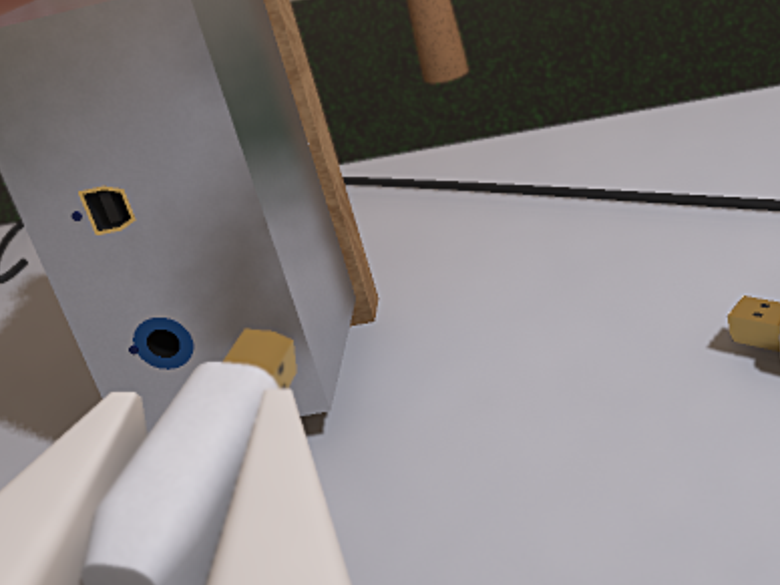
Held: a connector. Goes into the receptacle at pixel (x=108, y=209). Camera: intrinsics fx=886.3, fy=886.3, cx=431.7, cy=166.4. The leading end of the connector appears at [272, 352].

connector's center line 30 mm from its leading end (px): [180, 506]
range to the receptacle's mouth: 18.4 cm
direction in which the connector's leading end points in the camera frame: [0.19, -0.41, 0.89]
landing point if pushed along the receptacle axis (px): [319, 219]

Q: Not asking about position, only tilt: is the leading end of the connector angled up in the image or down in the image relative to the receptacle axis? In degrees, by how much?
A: up, 2°

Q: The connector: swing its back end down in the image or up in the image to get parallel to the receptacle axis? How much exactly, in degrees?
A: up, 2°

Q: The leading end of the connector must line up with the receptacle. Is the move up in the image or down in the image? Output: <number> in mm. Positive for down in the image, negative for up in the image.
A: -2

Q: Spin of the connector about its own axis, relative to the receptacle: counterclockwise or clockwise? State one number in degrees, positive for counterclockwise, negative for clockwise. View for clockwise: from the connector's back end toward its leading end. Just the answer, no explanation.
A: -12

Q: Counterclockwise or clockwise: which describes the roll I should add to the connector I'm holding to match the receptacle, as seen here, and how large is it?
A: Counterclockwise, 12°.

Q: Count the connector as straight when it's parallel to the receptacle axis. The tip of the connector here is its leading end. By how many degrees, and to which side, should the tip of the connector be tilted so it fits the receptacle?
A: 9° to the left
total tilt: 10°
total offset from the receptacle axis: 41 mm
